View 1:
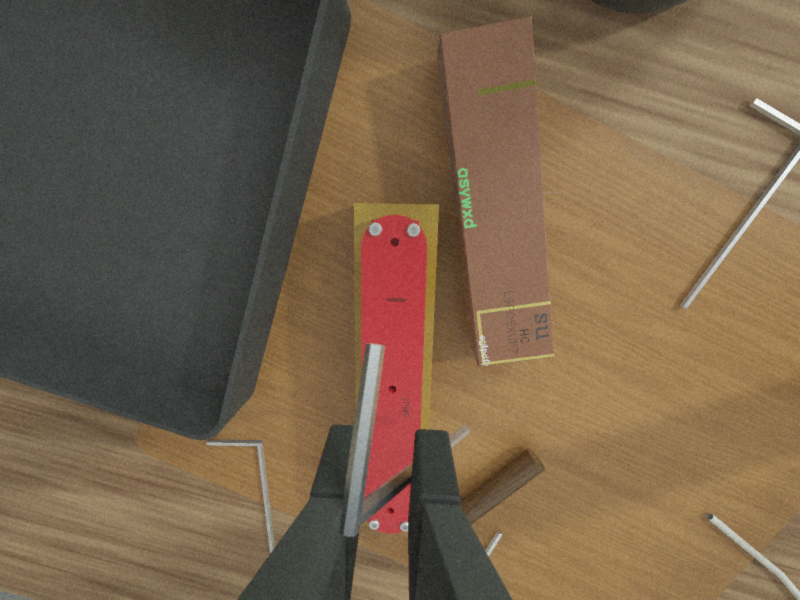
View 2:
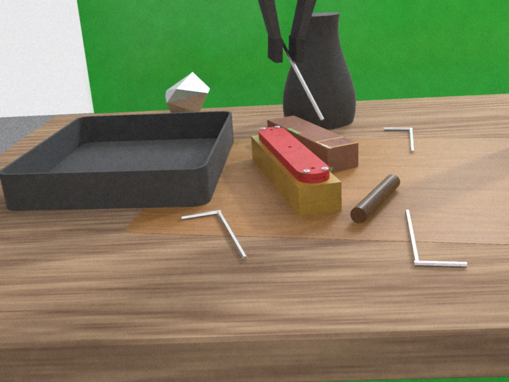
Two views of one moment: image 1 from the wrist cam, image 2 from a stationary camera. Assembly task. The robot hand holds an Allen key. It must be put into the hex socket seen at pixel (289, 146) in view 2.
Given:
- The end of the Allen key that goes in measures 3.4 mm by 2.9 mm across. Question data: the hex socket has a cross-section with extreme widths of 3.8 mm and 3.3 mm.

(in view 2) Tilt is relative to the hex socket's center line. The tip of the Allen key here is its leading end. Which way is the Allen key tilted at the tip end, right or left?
Right

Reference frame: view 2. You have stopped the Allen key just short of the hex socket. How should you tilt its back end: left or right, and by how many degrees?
Right, 26°

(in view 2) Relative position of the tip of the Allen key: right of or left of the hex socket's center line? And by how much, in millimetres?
right, 28 mm

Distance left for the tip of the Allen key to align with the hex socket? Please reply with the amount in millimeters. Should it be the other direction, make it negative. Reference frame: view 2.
28

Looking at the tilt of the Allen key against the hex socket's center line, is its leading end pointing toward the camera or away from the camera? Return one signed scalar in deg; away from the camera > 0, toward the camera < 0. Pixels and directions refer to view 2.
-14

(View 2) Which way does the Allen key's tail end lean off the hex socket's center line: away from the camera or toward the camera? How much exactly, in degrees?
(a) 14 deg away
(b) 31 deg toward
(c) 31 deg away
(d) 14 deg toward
a

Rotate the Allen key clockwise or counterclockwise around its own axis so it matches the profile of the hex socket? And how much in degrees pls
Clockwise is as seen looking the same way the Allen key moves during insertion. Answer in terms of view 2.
Unclear from this view: somewhere between 13 deg clockwise and 19 deg counterclockwise. A closer look or another angle would help.

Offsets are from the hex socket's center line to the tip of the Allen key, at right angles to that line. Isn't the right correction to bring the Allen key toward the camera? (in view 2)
Yes

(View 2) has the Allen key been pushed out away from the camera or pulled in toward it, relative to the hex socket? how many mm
pushed out away from the camera, 5 mm

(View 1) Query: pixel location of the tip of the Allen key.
[465, 429]

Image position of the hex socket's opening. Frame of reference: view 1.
[392, 389]

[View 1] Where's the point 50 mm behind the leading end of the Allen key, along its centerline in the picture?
[418, 466]

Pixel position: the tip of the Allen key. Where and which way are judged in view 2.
[322, 119]

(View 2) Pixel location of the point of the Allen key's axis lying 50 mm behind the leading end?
[294, 66]

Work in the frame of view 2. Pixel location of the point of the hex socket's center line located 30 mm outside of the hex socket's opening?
[288, 112]

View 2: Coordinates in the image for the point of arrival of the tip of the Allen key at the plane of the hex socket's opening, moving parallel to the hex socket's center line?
[322, 144]

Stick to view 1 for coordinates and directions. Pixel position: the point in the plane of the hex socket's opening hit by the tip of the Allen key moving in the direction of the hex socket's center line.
[459, 399]
